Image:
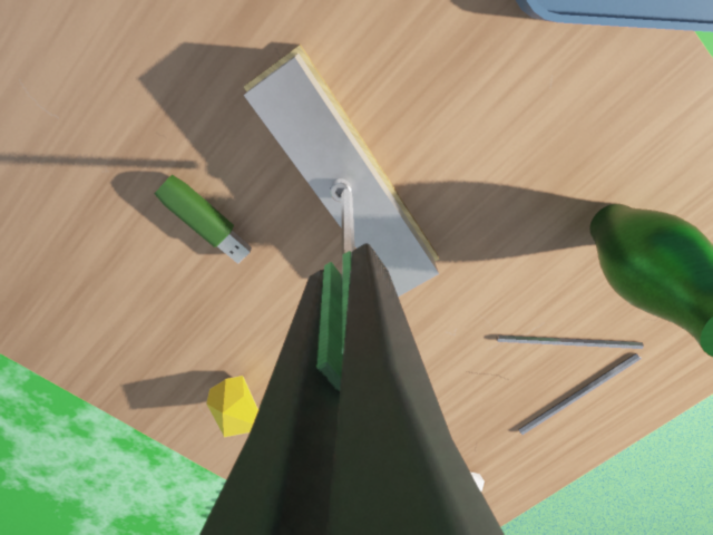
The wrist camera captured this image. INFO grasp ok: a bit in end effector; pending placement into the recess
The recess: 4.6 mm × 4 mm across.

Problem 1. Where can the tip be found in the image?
(346, 193)

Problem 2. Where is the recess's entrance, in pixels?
(340, 192)

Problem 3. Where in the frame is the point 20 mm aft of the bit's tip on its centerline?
(347, 213)

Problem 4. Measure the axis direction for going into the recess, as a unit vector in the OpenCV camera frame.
[-0.02, -0.47, 0.88]

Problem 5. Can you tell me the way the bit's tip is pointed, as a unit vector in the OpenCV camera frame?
[-0.02, -0.47, 0.88]

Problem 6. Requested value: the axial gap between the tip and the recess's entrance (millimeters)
4.4 mm

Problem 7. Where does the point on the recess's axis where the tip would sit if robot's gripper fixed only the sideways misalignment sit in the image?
(340, 196)

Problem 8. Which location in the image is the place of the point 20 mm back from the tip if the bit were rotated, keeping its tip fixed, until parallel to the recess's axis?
(347, 213)

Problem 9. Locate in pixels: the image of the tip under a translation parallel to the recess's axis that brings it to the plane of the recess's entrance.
(346, 189)

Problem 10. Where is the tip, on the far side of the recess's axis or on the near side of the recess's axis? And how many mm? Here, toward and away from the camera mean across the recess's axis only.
near side, 1.4 mm

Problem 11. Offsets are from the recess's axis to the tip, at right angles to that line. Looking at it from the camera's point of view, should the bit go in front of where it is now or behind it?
behind

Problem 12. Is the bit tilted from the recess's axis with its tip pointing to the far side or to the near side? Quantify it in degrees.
0 degrees

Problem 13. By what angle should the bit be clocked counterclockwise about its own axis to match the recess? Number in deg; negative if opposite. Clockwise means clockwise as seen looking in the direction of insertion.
0

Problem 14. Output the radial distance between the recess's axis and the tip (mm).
2.7 mm
